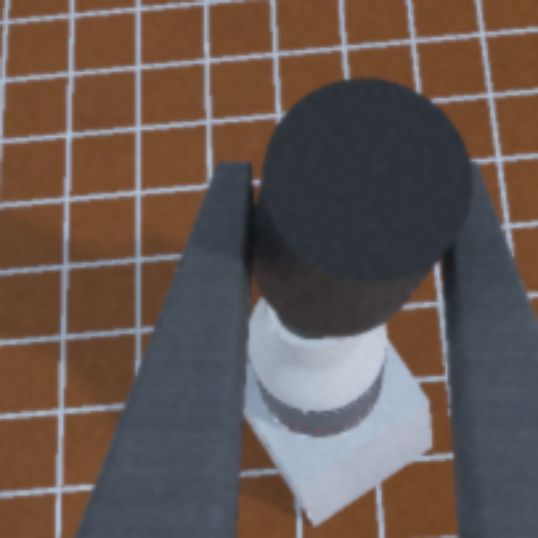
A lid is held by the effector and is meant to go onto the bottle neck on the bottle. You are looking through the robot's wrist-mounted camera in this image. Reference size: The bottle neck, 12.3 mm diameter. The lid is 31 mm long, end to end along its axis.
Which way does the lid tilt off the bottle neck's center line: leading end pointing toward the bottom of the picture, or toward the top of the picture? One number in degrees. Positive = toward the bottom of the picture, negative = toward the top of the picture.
-3.1

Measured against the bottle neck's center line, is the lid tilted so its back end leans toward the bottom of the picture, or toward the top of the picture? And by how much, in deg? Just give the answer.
3.1 degrees down

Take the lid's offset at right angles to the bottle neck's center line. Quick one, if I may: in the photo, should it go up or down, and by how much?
Up, 1 mm

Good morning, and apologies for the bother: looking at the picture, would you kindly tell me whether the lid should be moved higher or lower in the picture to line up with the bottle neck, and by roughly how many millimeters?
Higher, by 1 mm

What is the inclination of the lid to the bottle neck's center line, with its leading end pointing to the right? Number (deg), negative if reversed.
-5.9

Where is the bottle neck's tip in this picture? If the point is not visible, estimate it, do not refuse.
(313,299)

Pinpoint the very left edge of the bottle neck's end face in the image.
(264,299)

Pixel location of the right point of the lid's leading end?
(420,253)

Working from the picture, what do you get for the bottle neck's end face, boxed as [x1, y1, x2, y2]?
[264, 252, 362, 348]

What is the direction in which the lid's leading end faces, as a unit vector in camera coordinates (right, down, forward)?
[-0.10, 0.31, 0.94]

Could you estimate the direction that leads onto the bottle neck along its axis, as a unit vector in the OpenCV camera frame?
[0.00, 0.37, 0.93]

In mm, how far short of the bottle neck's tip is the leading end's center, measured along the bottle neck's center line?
Unclear from nearly end-on: roughly 17 to 36 mm. A look from the side would settle it.

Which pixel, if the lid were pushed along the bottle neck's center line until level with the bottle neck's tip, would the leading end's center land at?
(337,306)
